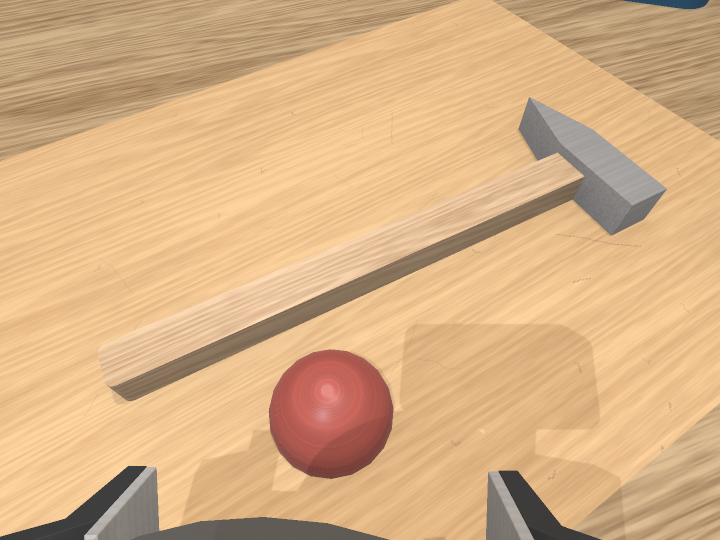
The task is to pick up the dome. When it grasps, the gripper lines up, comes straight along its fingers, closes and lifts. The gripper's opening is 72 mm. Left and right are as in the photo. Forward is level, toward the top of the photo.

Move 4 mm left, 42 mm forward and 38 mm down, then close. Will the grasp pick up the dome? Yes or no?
No
